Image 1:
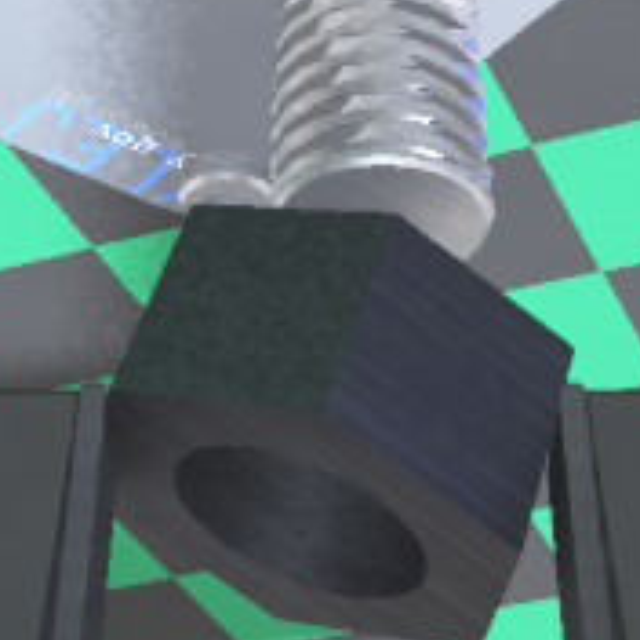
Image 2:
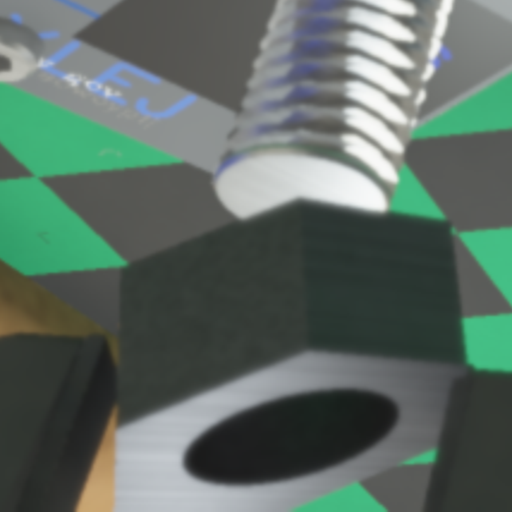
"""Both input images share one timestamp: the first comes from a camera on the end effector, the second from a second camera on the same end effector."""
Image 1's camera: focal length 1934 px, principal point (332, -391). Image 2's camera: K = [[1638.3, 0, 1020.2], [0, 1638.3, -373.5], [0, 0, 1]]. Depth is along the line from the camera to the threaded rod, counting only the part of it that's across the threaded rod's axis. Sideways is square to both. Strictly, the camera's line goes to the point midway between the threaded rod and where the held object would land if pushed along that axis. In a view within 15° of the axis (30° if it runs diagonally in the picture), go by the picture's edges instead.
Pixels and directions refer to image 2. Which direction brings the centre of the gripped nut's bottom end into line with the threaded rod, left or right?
left

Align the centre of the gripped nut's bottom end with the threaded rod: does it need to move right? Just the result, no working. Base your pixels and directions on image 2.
no

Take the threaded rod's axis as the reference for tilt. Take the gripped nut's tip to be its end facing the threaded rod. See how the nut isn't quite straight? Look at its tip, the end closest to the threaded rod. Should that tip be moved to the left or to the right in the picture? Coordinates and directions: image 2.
Right

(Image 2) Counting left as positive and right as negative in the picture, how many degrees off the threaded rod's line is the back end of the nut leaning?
-18°
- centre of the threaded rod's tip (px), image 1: (381, 226)
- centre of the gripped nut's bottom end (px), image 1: (368, 326)
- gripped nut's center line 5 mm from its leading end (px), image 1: (328, 439)
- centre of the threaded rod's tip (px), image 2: (301, 197)
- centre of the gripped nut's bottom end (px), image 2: (286, 282)
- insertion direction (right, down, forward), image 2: [-0.02, -0.66, 0.75]
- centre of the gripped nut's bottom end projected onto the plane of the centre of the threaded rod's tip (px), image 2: (313, 201)
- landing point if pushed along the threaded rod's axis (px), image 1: (366, 223)
